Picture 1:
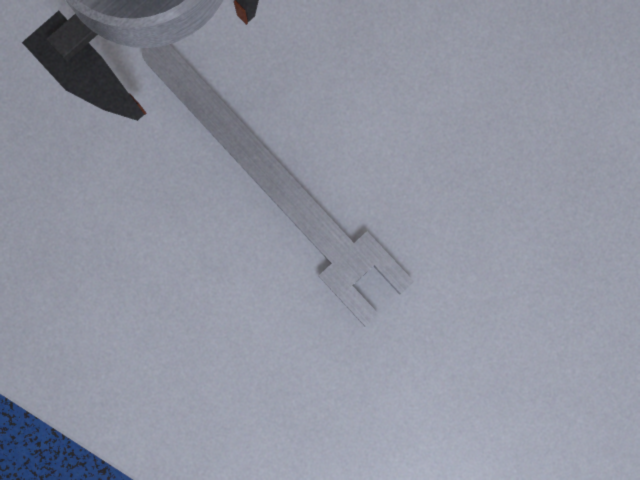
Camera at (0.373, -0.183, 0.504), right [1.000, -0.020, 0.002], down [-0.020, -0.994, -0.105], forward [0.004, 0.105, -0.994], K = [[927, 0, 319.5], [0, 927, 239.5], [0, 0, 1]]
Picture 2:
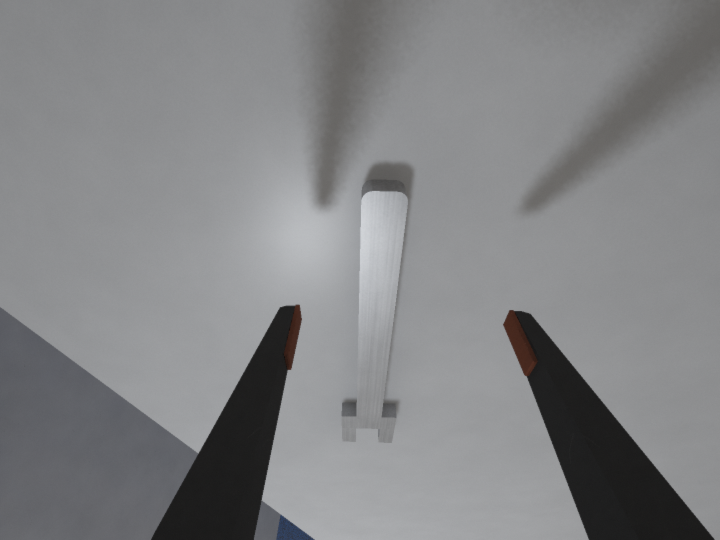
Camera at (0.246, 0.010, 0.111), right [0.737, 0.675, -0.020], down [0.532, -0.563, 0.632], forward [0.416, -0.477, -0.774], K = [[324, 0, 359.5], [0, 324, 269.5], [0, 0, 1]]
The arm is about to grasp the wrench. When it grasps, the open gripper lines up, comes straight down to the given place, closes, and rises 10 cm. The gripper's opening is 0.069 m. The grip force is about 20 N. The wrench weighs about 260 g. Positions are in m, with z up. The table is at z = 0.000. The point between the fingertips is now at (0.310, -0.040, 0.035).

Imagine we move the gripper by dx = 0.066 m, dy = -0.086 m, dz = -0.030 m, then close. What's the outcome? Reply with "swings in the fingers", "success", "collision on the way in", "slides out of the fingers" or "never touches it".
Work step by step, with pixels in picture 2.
Open fingertips: (313, 396) and (425, 399)
Their height above the table: 0.005 m
Way in: clear.
The fingers overlap it by 0.004 m from their tips.
Width at the pads: 0.015 m
Once gripped, the pads press on it head-on.
Weight: about 260 g
Center of mass: (372, 364), 0.035 m horizontally from the middle of where it's gripped
The pads can hold that.
Answer: success

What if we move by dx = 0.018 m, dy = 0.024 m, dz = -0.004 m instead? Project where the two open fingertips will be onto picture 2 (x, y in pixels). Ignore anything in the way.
(390, 293) and (596, 298)

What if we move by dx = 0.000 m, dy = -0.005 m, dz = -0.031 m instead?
(306, 263) and (471, 267)

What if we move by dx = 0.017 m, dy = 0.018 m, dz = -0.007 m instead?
(375, 294) and (572, 298)

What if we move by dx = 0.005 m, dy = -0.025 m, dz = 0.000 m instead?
(273, 350) and (455, 355)

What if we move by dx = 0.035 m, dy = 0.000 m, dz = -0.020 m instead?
(374, 316) and (535, 320)
